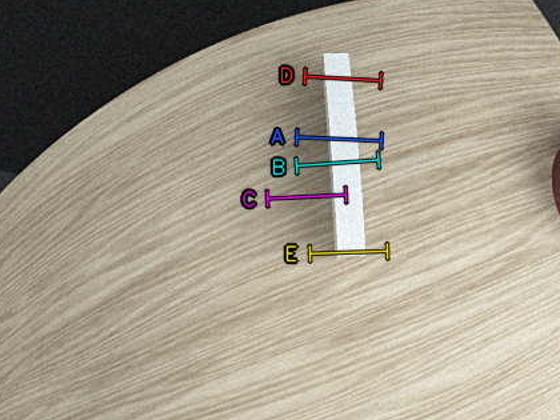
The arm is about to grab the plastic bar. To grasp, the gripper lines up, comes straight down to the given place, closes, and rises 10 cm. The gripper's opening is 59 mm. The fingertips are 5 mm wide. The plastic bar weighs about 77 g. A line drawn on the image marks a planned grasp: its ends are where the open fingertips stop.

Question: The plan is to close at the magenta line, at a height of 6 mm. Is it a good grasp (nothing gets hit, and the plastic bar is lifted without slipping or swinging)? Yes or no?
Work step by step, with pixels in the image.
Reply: Open fingertips: (267, 198) and (345, 194)
Way in: a finger hits the plastic bar at (348, 185).
Answer: No
